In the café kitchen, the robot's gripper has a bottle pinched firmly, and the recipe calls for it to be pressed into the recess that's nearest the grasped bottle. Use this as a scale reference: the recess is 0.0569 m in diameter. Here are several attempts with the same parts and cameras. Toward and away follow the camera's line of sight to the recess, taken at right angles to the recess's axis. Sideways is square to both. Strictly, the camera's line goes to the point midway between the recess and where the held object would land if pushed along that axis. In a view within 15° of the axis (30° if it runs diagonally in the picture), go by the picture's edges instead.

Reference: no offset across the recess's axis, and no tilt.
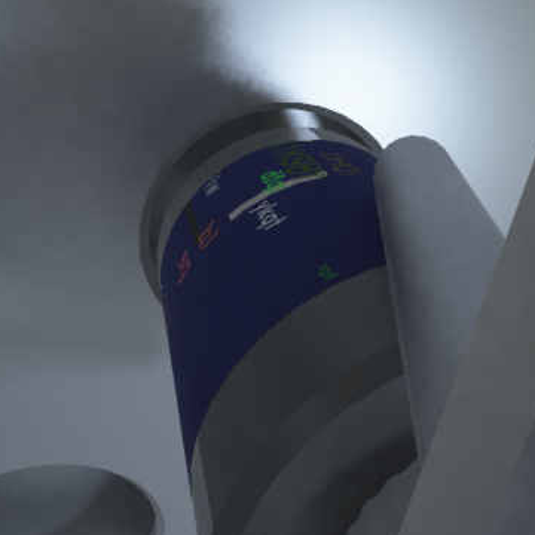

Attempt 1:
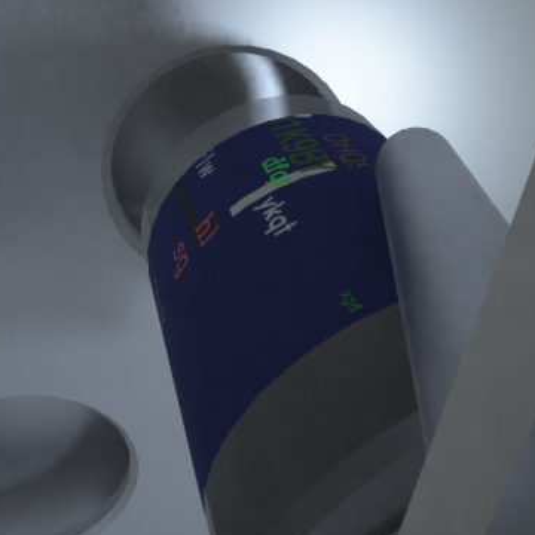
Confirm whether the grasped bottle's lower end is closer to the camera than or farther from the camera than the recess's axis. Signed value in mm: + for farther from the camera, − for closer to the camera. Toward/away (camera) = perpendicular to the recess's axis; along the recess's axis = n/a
2
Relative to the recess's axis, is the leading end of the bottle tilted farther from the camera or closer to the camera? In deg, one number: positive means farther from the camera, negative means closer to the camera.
-10
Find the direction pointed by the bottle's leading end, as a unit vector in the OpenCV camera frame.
[-0.39, -0.54, 0.75]
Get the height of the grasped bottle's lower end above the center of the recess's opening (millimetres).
22 mm

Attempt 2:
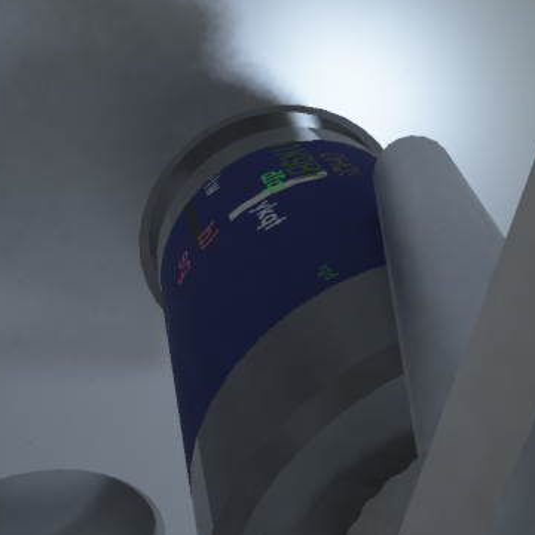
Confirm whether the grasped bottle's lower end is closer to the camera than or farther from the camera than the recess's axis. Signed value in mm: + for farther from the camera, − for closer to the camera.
0
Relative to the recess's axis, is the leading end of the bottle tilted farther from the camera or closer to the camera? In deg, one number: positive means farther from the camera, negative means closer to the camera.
0
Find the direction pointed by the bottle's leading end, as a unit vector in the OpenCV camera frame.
[-0.34, -0.40, 0.85]
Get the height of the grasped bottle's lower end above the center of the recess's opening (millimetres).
4 mm

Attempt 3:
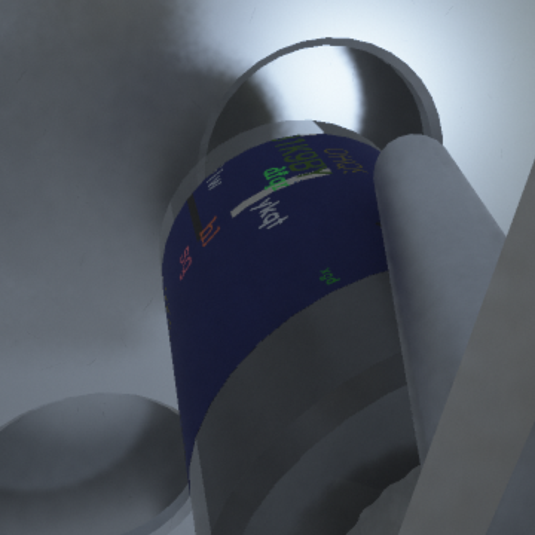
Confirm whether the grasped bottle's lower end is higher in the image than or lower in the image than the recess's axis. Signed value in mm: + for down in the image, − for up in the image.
9
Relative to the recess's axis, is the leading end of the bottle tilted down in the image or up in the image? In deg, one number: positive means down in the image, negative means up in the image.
-2
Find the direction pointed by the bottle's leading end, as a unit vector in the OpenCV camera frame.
[-0.33, -0.43, 0.84]
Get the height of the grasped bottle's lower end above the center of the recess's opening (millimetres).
13 mm

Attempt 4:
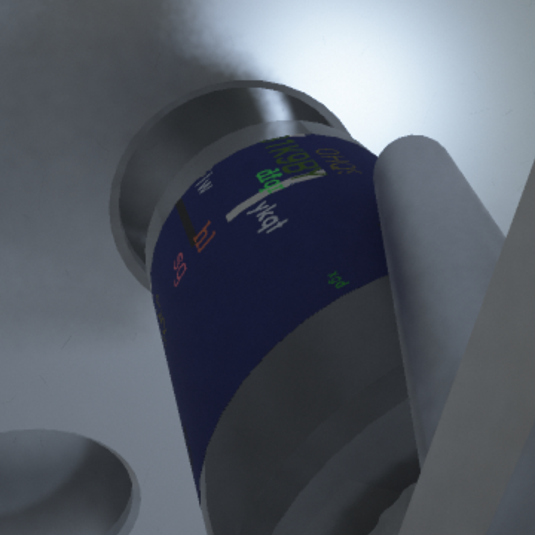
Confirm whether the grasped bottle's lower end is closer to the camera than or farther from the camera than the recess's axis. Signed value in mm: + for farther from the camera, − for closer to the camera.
2
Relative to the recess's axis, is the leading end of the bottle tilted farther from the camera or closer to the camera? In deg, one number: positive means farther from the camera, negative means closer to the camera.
-3
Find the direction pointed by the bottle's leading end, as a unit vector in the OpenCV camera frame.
[-0.39, -0.43, 0.82]
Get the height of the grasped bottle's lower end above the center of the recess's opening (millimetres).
16 mm

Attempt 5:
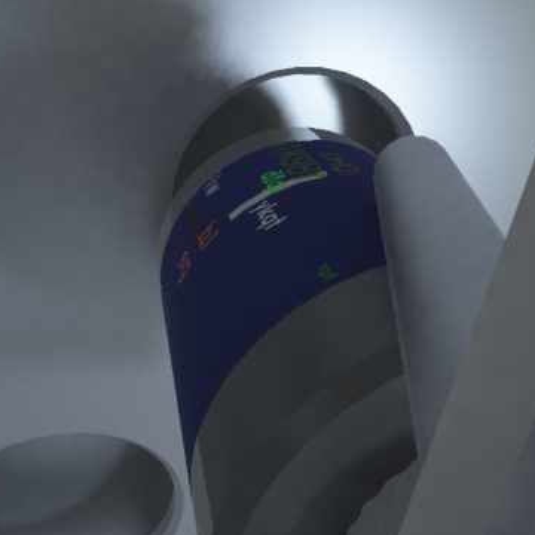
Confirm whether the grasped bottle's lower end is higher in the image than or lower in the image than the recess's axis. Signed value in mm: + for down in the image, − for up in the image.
7
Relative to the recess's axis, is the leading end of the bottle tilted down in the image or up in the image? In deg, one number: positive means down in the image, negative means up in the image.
0
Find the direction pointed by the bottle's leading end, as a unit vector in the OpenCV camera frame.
[-0.34, -0.40, 0.85]
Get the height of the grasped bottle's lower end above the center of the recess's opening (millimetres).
7 mm
